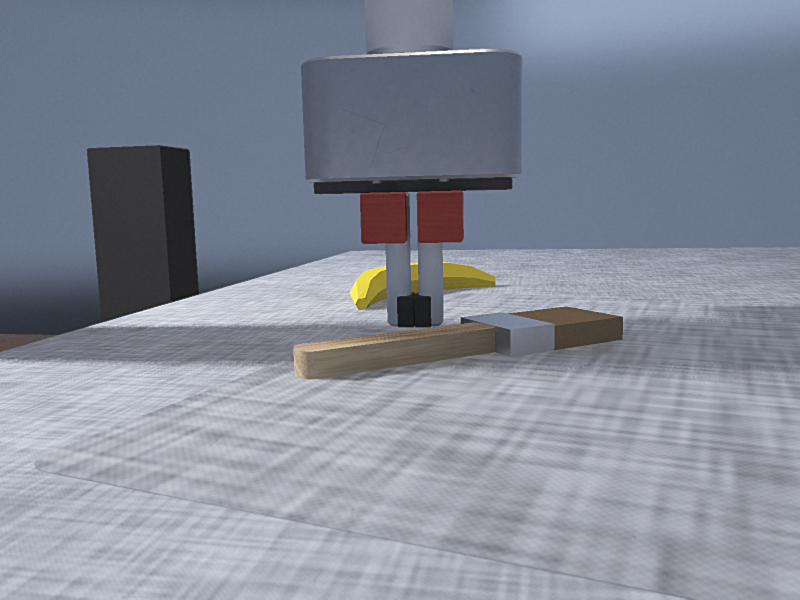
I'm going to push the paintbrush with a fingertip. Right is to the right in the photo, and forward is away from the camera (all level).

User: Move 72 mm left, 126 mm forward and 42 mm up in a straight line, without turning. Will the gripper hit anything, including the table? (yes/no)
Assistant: no
